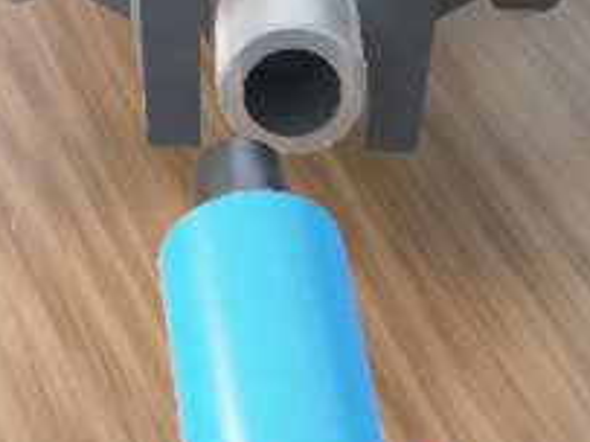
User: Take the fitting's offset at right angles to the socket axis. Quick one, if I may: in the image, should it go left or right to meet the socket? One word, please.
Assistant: right
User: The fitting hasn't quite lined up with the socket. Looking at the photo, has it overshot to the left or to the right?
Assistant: It has overshot to the left.
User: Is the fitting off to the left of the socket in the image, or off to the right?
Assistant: It's off to the left.
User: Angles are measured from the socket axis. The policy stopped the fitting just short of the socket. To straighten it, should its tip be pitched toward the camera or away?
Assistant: Its tip should be pitched away from the camera.
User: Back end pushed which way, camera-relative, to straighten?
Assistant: Toward the camera.
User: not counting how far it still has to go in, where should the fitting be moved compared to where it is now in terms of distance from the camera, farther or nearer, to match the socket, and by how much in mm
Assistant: nearer, 2.2 mm
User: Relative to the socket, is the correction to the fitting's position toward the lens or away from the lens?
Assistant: Toward the lens
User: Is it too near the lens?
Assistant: No
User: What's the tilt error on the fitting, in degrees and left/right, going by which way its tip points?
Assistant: 5.8° left
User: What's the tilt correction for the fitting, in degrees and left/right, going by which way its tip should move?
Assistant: 5.8° right
